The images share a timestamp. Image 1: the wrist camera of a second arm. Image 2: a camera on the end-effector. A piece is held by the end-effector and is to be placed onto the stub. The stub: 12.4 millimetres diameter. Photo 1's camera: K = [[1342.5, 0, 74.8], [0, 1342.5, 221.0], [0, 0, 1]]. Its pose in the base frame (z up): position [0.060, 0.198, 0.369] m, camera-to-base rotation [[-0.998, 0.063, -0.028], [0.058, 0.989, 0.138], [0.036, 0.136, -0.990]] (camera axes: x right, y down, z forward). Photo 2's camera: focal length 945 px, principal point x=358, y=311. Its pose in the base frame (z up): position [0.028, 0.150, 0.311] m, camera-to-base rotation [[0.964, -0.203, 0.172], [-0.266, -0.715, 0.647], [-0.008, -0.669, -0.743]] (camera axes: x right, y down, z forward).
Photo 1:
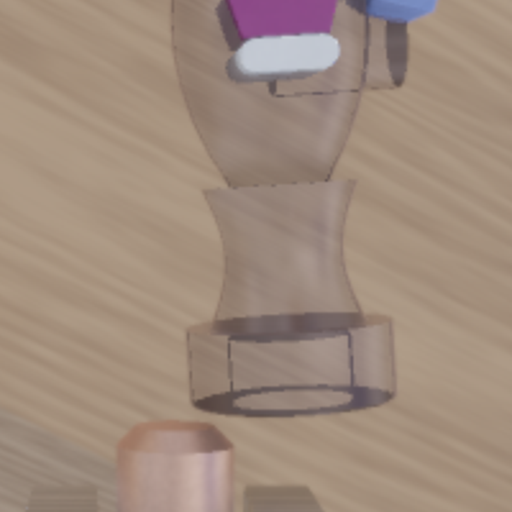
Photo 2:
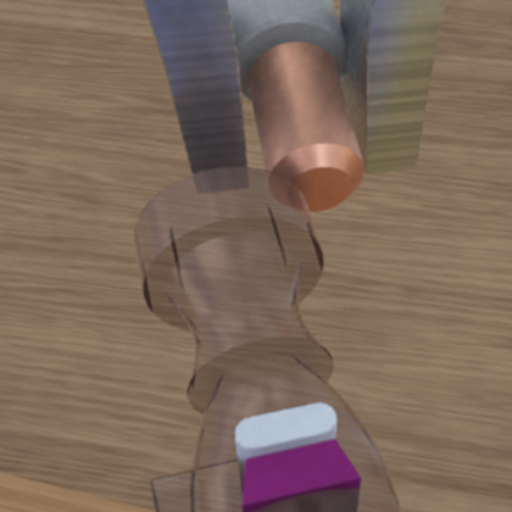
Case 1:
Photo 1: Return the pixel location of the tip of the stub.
x=175, y=425
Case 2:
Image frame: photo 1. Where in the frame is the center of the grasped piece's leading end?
x=292, y=399
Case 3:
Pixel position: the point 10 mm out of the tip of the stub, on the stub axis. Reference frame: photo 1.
x=175, y=330
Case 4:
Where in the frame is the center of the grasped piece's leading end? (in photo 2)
x=222, y=228
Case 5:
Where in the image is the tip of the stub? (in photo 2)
x=319, y=189
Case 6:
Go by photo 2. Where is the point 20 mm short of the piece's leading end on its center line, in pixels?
x=256, y=359
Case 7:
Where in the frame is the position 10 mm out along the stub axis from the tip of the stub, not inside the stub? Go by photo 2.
x=334, y=251
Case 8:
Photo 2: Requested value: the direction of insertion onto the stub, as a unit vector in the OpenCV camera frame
[-0.20, -0.82, 0.54]
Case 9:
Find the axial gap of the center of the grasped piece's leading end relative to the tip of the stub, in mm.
2
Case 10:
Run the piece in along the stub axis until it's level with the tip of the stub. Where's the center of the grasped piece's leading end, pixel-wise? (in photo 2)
x=220, y=213
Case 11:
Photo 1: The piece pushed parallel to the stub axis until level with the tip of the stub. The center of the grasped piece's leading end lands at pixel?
x=292, y=422
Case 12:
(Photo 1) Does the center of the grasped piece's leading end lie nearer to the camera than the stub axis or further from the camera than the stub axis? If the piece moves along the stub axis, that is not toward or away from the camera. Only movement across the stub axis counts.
further
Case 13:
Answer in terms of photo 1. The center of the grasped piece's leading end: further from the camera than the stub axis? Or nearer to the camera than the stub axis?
further
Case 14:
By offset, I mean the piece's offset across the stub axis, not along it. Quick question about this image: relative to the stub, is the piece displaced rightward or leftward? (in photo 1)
It's displaced rightward.
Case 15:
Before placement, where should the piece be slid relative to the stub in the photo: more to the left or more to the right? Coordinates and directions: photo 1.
It should be slid more to the left.
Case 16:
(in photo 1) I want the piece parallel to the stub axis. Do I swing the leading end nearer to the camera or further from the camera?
nearer
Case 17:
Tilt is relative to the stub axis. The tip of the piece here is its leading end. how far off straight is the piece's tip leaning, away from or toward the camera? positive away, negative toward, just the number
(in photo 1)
+2°
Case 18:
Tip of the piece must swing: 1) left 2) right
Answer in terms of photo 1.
1
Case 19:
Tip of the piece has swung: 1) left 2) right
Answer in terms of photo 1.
2
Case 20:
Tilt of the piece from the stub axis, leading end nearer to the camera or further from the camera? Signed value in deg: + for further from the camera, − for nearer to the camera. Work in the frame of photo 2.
1
